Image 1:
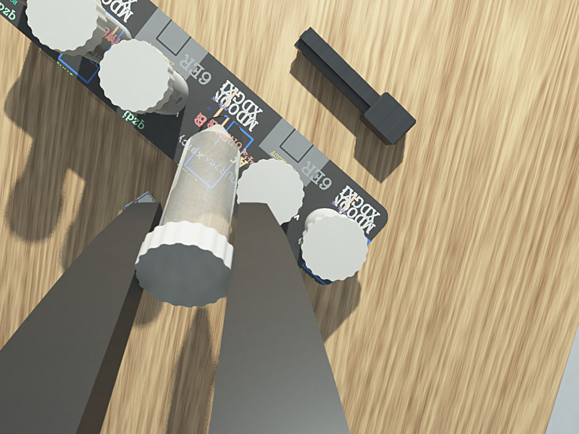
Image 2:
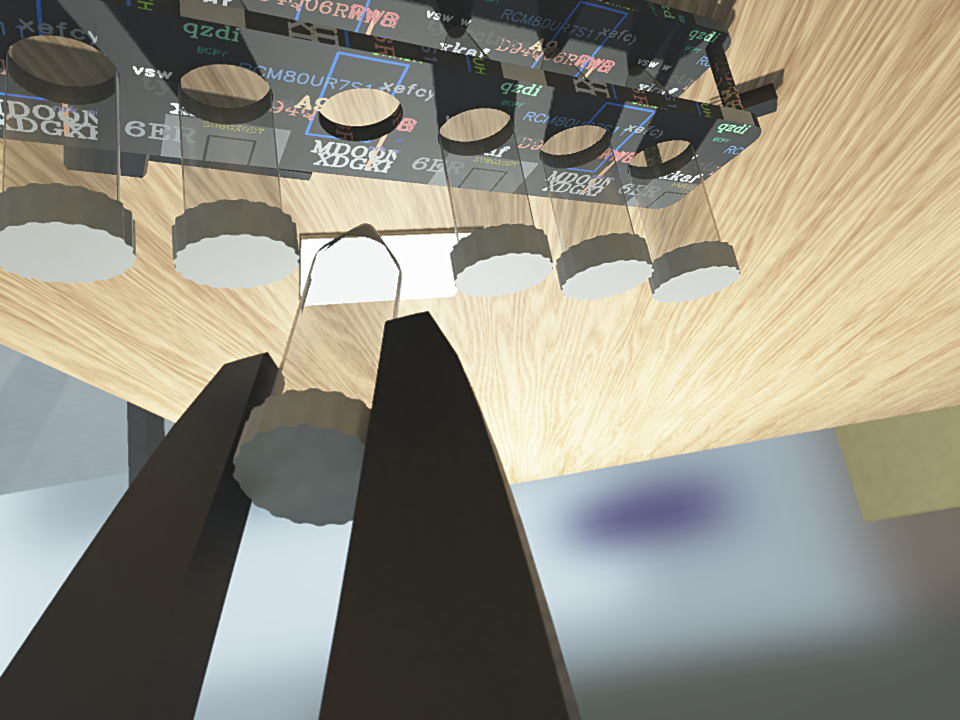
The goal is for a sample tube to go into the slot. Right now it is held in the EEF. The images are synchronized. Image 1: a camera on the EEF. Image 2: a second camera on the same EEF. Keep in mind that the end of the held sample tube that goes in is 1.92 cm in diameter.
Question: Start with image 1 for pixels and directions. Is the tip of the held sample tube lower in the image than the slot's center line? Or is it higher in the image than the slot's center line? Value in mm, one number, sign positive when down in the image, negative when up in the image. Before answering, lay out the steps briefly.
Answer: Tip at (218, 130), slot at (220, 139)
Gap along the axis ≈ 28.5 mm
Pushed straight in, it lands at (228, 133)
Its miss has a component of 5.7 px up in the image
Scale that way ≈ 2.33 px/mm
Offset = 5.7 / 2.33 = 2.4 mm
So: -2.4
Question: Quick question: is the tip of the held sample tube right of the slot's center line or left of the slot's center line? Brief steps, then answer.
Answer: Tip at (218, 130), slot at (220, 139)
Gap along the axis ≈ 28.5 mm
Pushed straight in, it lands at (228, 133)
Its miss has a component of 8.0 px right
Scale that way ≈ 2.3 px/mm
Offset = 8.0 / 2.3 = 3.5 mm
So: Right
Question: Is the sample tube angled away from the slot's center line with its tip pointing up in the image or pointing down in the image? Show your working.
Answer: Tip at (218, 130)
50 mm back along its center line: (197, 219)
If it were straight, that would be at (188, 119)
The difference has a component of 100.5 px down in the image
At about 3.7 px/mm, that's 100.5 / 3.7 = 27.2 mm
Its rear end leans asin(27.2 / 50) = 33° that way, so its tip points up in the image
So: Up
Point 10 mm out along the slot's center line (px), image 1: (216, 138)
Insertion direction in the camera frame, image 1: [0.00, -0.13, 0.99]
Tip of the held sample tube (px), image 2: (366, 232)
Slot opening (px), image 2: (361, 116)
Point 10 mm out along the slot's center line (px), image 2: (366, 152)
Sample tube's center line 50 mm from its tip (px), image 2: (333, 381)
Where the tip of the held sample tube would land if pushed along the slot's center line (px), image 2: (351, 126)
